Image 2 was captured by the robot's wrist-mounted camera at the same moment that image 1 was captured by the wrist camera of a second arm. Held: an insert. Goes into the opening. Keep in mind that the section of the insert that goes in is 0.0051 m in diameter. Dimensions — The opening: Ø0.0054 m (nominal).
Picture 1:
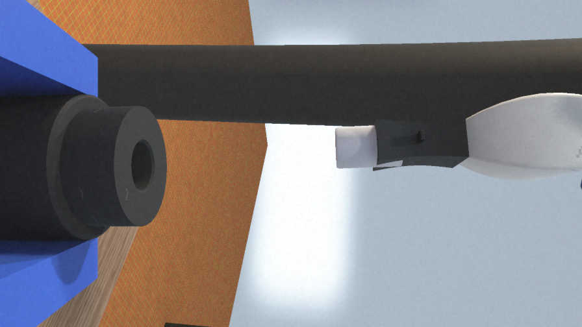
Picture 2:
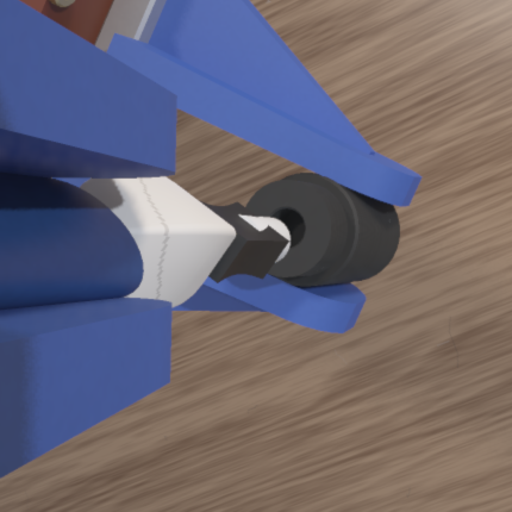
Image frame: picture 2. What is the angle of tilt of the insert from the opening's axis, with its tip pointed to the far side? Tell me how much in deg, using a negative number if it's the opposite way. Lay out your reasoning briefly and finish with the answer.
If it were straight, the insert would be seen about 27° from end-on
It's seen about 24° from end-on
Its back end leans 27 - 24 = 3° to the near side, so its tip points to the far side
Final answer: 3

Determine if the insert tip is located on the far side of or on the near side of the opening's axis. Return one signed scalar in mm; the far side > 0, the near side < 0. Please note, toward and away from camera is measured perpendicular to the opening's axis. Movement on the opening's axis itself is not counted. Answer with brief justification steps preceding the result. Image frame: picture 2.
Picture 2: tip at (268, 240), opening at (285, 228)
Picture 1: tip at (335, 148), opening at (143, 166)
Let g be the gap along the axis, d the offset away from picture 2's camera, and s the offset downward in picture 2
s ≈ 1.6 mm
In picture 2 it looks 1.7 mm out along the axis: 0.45 g + 0.89 d - 0.01 s = 1.7
In picture 1 it looks 22.6 mm out along the axis: 0.91 g - 0.38 d + 0.16 s = 22.6
Solving: g = 20.9 mm, d = -8.7 mm
Final answer: -8.7
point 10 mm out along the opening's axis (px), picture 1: (231, 165)
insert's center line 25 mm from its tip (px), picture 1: (547, 138)
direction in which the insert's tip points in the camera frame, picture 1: [-1.00, 0.04, 0.08]
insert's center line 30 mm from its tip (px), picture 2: (103, 237)
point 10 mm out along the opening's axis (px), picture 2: (248, 226)
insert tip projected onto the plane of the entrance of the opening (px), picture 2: (344, 241)
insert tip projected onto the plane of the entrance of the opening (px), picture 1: (172, 150)

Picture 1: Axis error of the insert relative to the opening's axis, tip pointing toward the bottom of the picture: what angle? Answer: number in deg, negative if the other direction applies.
2
